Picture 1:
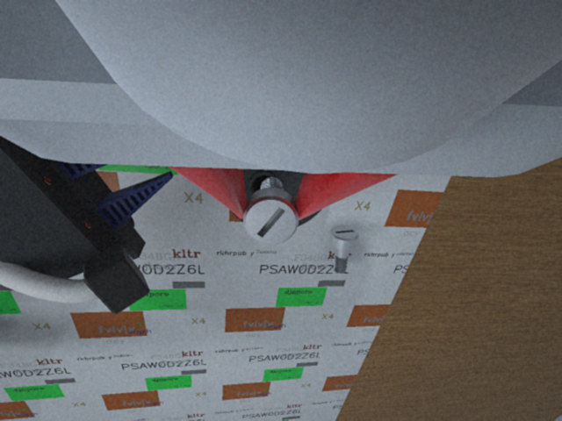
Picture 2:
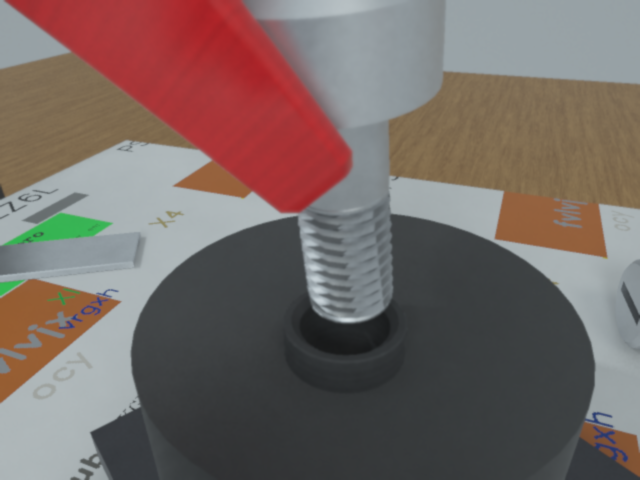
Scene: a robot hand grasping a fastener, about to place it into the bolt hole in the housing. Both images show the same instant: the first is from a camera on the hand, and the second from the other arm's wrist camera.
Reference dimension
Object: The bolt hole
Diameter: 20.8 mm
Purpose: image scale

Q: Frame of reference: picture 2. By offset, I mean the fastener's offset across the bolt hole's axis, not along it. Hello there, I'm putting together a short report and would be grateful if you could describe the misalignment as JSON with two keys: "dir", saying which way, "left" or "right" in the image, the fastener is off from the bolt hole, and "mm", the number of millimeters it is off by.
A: {"dir": "right", "mm": 1.3}
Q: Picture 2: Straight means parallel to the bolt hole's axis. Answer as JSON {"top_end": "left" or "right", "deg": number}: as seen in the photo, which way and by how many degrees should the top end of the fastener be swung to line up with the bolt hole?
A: {"top_end": "right", "deg": 4.4}
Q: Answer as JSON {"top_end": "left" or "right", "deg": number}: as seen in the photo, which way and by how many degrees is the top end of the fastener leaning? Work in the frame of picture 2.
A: {"top_end": "left", "deg": 4.4}
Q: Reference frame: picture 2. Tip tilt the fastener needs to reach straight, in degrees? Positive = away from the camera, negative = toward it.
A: -7.1°
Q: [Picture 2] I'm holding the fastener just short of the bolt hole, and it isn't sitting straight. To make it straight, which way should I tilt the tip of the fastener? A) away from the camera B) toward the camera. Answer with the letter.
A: B
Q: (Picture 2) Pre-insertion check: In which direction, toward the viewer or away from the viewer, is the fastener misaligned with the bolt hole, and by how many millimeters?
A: Away from the viewer, 6.8 mm
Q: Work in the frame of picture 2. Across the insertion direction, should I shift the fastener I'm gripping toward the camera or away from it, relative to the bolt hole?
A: I should shift it toward the camera.
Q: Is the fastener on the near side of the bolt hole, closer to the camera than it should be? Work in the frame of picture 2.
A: No
